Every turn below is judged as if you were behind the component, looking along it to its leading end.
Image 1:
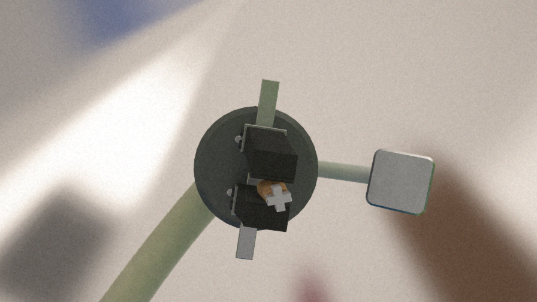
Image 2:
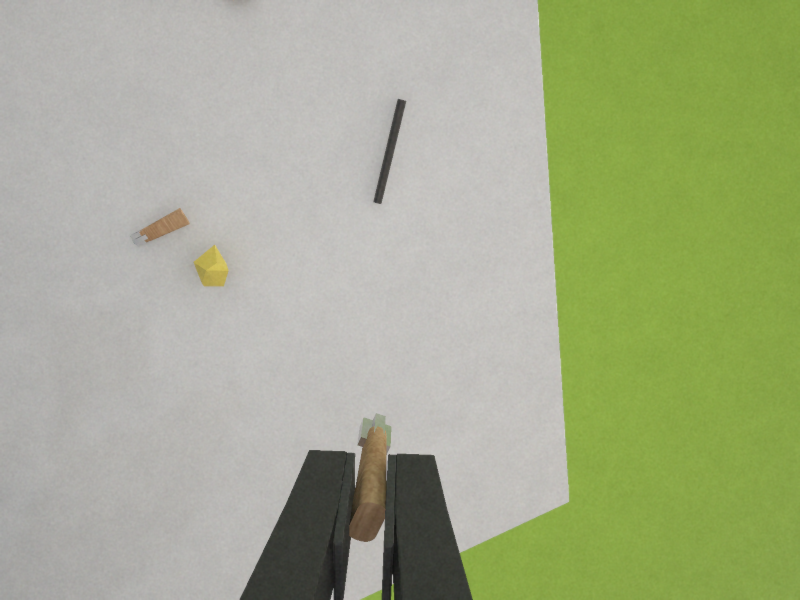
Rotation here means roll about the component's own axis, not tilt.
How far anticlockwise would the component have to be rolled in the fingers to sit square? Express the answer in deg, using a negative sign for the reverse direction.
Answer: 19
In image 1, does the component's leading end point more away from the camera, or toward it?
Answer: Toward
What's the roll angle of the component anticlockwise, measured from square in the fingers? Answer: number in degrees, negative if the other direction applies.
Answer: -19
